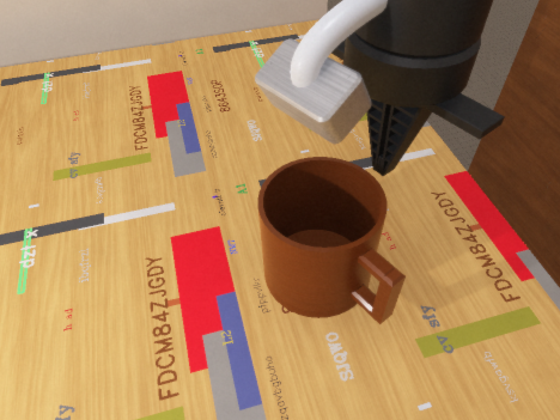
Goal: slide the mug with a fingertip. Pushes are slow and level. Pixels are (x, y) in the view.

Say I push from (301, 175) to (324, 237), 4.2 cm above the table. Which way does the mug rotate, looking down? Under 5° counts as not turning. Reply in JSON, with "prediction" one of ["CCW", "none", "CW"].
{"prediction": "none"}
